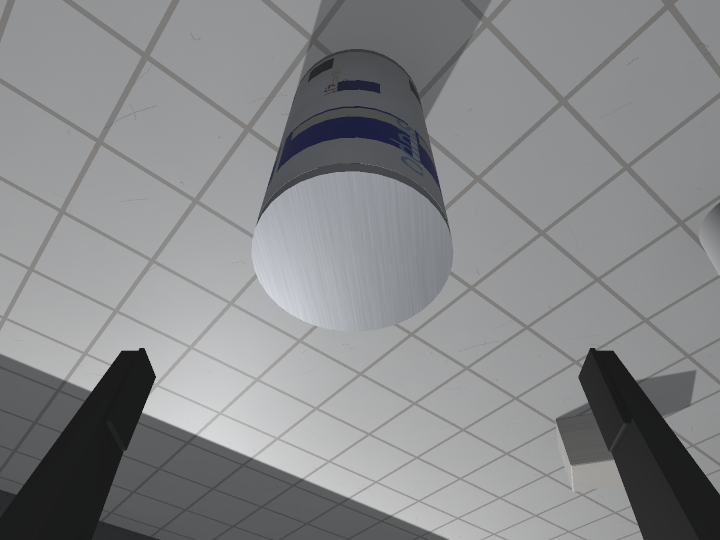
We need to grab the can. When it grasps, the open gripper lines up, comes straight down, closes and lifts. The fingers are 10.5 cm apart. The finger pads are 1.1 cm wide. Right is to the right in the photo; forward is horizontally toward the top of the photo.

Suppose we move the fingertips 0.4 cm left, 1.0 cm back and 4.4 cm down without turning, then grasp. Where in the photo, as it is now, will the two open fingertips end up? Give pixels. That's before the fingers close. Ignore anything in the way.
(192, 277) and (516, 276)

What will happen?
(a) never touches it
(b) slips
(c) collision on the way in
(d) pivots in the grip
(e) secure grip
a

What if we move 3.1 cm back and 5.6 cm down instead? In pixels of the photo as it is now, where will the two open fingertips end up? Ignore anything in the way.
(223, 299) and (510, 299)

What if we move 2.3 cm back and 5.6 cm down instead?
(219, 283) and (512, 283)
